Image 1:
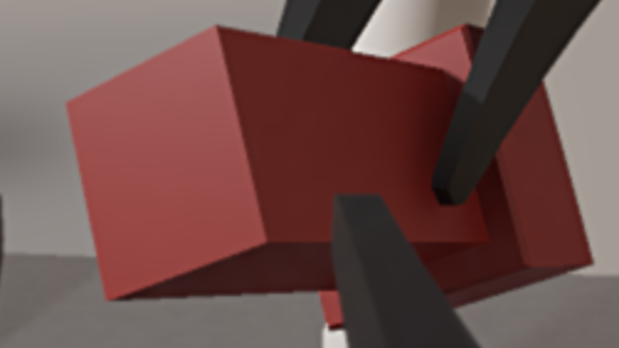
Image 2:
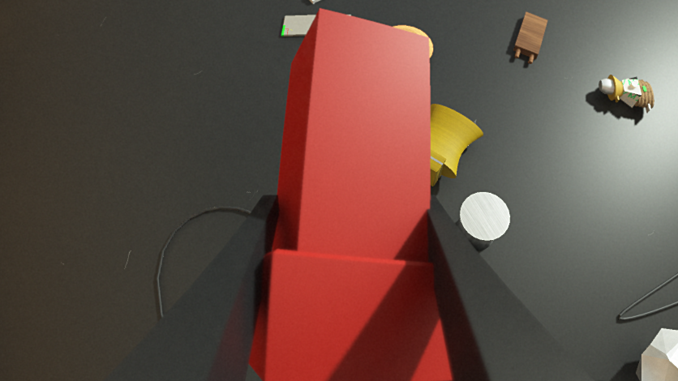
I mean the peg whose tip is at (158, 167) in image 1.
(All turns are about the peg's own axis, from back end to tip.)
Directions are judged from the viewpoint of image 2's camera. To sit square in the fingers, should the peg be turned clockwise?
no

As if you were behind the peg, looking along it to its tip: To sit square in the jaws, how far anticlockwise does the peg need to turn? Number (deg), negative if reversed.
20

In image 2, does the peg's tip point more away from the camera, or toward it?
away

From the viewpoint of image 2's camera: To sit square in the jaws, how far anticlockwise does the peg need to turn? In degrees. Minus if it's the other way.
20
